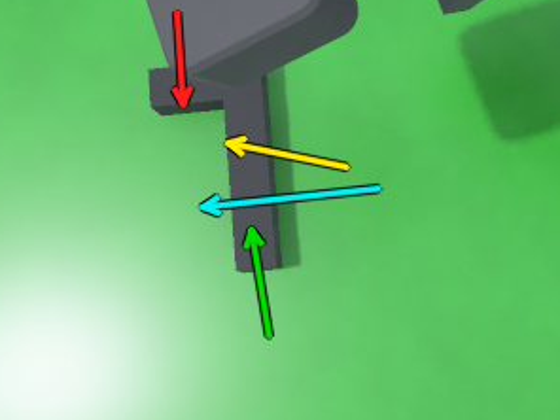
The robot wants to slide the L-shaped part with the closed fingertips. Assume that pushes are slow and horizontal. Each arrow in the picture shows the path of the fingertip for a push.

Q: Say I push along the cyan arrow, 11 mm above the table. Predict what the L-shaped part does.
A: It slides, and turns clockwise by about 35° (seen from above).

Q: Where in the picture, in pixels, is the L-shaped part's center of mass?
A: [235, 146]

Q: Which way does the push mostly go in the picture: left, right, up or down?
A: left
